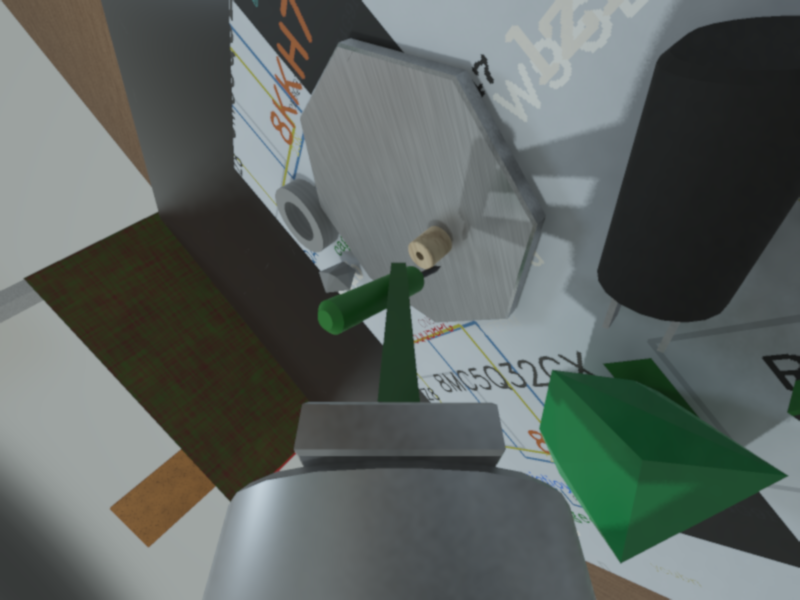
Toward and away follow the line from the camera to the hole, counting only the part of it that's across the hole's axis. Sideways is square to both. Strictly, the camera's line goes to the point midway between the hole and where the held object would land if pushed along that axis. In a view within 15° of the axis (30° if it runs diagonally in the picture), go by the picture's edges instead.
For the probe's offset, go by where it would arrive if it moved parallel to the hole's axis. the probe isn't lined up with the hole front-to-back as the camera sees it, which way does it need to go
back, away from the camera

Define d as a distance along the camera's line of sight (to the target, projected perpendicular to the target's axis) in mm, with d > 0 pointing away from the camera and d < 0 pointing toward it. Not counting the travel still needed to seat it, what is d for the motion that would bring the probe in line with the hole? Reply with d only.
7.8

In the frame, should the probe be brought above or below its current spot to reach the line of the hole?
Above

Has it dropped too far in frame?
Yes

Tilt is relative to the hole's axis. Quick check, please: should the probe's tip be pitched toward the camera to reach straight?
Yes

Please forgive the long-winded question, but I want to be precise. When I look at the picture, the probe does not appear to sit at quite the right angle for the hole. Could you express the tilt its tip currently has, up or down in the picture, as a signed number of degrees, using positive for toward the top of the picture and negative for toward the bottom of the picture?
-10°
